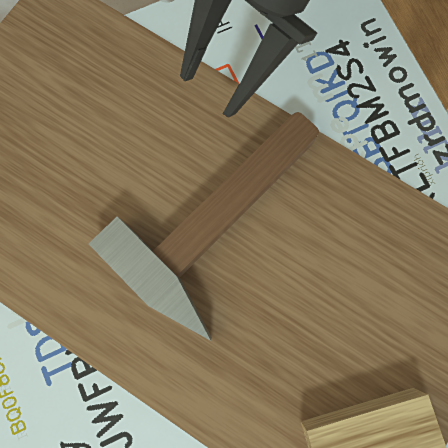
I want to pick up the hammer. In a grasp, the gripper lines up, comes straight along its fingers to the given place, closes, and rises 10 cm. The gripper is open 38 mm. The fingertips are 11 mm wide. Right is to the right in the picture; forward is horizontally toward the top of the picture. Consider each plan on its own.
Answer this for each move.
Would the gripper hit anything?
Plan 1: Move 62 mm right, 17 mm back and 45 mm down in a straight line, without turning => Yes
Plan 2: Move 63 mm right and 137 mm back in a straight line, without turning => No
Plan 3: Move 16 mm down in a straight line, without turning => No
